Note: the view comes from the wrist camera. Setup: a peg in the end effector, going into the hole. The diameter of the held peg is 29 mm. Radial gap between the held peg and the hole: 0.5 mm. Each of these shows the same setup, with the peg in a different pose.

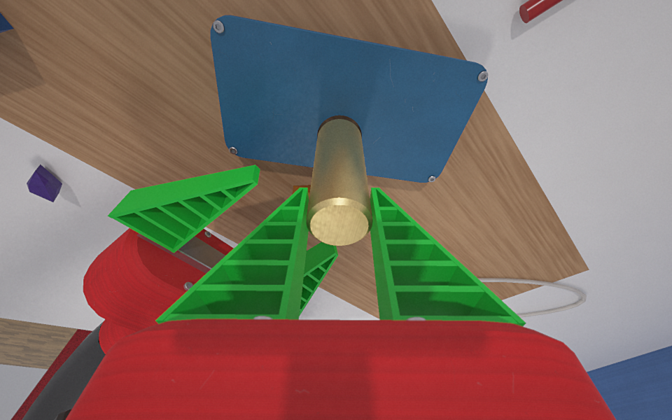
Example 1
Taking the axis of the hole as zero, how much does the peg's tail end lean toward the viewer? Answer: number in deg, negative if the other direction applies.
0.0

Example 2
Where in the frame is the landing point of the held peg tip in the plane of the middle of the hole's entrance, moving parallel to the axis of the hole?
(339, 137)

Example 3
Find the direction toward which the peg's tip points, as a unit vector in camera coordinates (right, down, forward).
[0.01, -0.67, 0.74]

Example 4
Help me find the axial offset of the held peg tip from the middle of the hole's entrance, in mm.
3

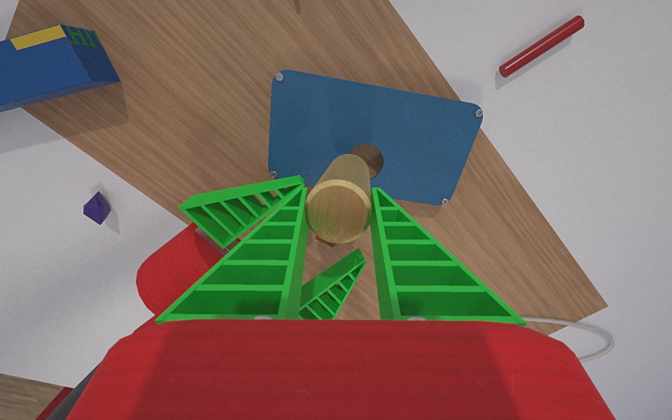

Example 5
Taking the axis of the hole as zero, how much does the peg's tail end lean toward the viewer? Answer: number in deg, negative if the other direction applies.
+7.9

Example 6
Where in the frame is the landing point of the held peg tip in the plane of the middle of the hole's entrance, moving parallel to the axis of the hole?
(347, 163)

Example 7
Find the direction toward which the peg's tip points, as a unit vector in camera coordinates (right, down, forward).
[0.11, -0.34, 0.93]

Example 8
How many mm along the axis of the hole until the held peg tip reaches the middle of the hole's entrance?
Unclear from this far: roughly 21 to 43 mm. A closer look would settle it.

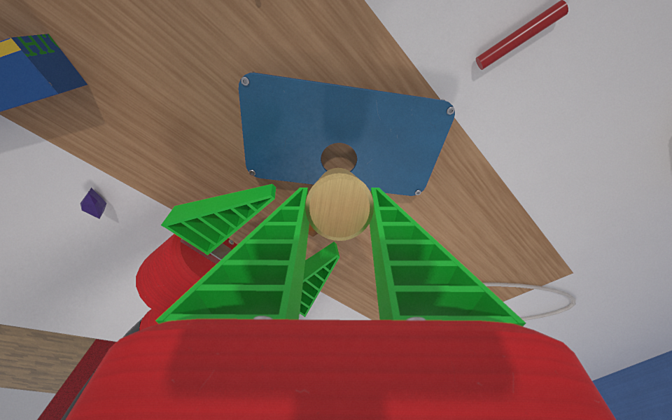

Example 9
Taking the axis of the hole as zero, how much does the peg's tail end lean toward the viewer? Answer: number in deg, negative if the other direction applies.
+27.5

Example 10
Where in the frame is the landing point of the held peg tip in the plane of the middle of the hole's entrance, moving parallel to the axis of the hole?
(338, 164)

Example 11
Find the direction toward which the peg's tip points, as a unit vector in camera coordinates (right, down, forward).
[0.00, -0.19, 0.98]

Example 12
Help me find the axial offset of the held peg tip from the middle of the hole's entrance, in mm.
36

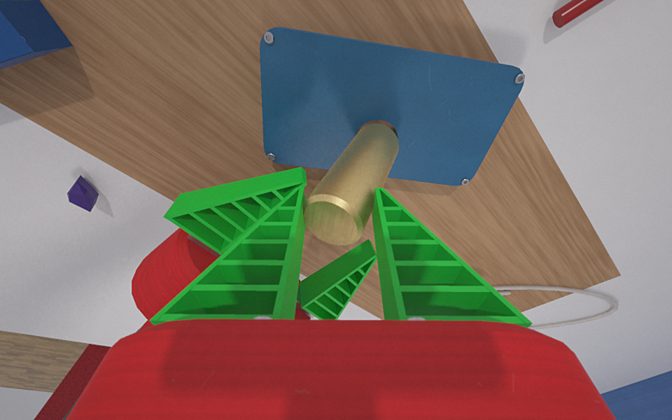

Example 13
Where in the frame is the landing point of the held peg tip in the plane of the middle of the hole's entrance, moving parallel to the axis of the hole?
(375, 138)

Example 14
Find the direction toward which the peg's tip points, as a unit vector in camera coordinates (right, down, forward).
[0.37, -0.61, 0.70]

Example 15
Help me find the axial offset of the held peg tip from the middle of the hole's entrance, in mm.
9

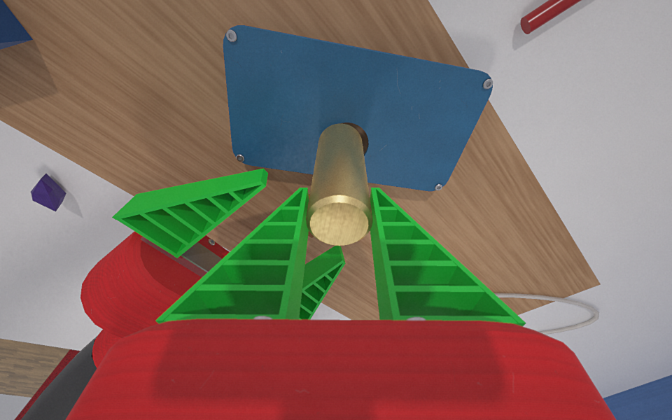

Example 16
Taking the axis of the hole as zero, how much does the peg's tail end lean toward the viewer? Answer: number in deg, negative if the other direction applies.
-1.6

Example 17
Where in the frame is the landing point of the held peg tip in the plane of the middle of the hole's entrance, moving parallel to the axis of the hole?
(340, 143)

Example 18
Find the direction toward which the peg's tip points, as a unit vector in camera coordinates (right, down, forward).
[0.02, -0.63, 0.77]

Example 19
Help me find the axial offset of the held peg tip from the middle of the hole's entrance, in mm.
1

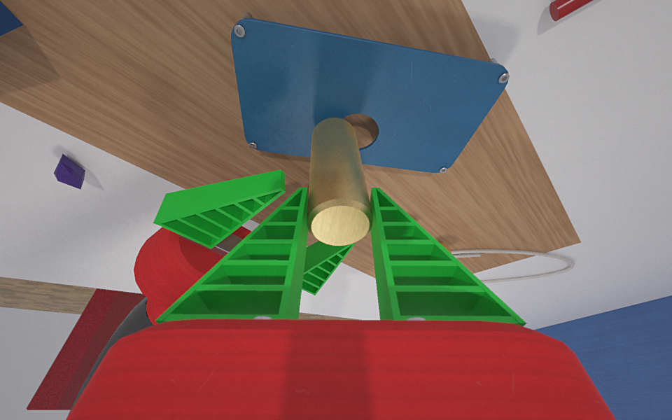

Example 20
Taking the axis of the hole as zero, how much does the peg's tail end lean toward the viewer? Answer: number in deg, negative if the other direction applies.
+9.0

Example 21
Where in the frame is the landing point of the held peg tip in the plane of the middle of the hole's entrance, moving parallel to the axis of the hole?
(334, 130)

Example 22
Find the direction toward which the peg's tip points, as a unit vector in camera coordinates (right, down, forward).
[-0.04, -0.68, 0.73]

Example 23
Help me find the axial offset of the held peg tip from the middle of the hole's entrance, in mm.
8

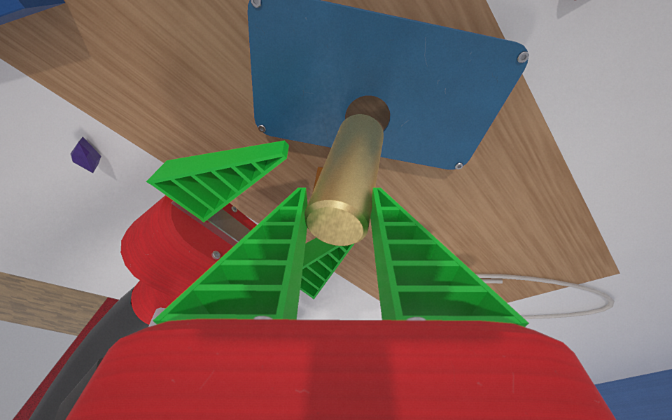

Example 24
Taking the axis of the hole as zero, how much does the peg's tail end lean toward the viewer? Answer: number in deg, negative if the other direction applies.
-1.9

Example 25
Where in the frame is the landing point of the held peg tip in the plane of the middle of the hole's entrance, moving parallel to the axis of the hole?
(361, 125)

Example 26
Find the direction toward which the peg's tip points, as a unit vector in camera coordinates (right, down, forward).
[0.21, -0.70, 0.68]

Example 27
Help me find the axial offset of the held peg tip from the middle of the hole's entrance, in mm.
12

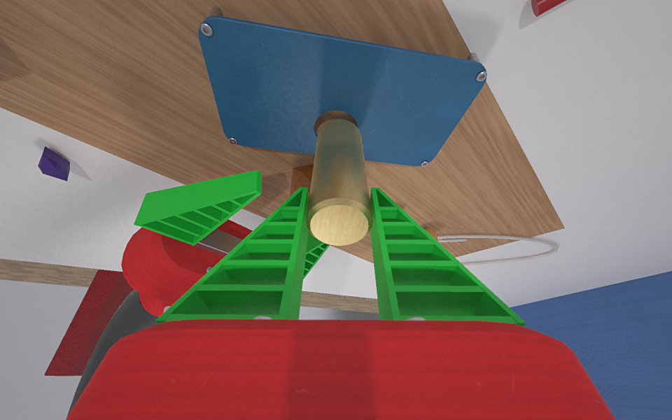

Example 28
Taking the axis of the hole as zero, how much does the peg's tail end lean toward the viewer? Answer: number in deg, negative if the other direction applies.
+15.6

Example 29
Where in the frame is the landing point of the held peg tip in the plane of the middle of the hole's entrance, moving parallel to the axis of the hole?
(339, 129)

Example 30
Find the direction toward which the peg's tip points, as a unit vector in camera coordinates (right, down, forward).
[0.01, -0.67, 0.74]

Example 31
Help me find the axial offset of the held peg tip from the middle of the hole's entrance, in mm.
10
